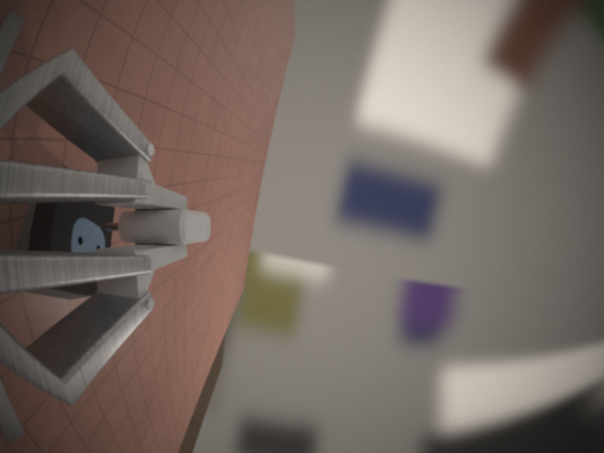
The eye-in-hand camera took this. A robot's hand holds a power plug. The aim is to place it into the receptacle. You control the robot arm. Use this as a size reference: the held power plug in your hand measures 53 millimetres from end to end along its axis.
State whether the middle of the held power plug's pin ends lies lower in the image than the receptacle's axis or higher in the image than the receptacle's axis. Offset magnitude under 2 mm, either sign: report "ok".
Higher

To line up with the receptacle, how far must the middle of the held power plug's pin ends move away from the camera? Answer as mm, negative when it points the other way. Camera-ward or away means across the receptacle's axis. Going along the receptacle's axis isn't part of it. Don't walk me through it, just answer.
-4.1

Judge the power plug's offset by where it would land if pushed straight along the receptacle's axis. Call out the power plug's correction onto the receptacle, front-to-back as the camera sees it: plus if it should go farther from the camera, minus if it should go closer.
-4.1 mm
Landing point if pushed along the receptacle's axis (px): (92, 229)
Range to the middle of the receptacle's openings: 16.9 cm

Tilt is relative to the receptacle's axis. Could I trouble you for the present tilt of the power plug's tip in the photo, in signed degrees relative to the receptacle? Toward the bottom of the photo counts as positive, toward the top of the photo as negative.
-4°

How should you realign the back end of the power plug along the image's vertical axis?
Tilt it up
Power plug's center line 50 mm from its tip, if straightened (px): (198, 220)
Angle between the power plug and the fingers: 90 deg
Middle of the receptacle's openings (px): (89, 245)
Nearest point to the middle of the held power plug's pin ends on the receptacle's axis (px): (115, 243)

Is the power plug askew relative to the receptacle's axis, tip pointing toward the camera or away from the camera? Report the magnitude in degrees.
Away, 8 deg

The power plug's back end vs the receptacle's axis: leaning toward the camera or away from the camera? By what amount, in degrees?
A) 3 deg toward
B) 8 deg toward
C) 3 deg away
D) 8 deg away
B
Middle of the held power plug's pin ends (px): (117, 226)

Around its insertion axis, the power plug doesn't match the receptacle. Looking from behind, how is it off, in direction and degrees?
Counter-clockwise by 18°
